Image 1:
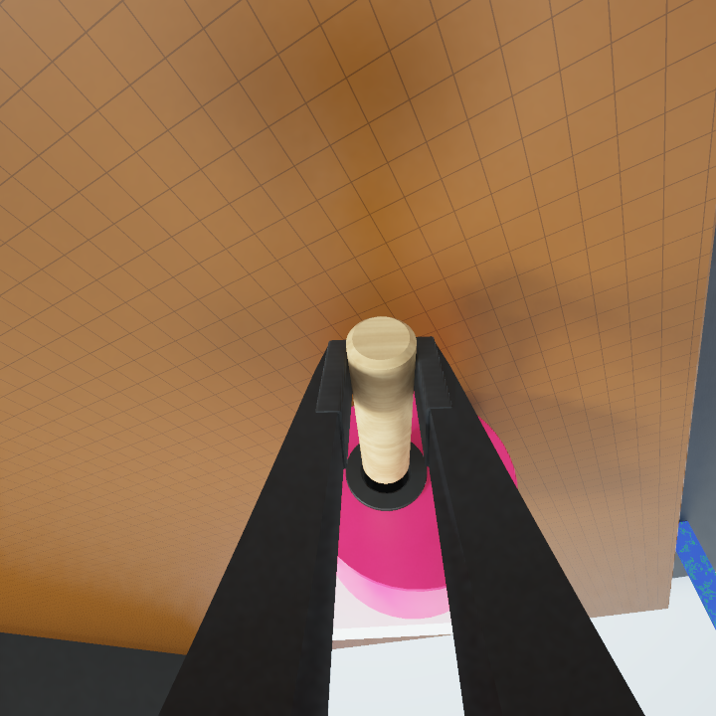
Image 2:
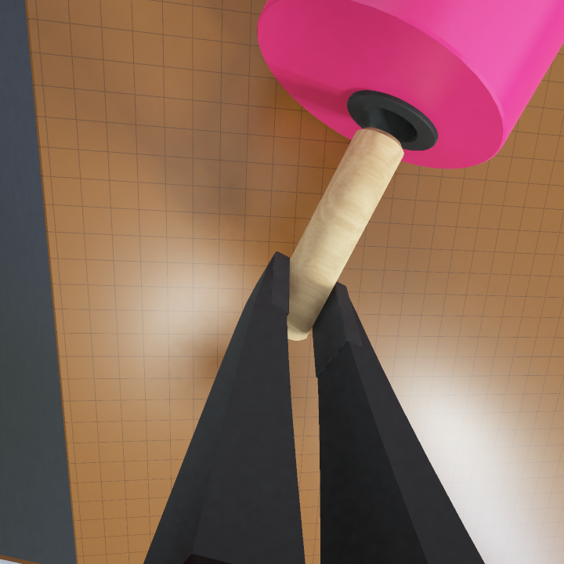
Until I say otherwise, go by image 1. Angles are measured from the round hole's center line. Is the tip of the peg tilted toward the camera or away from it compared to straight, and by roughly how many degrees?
Away from the camera, 3°
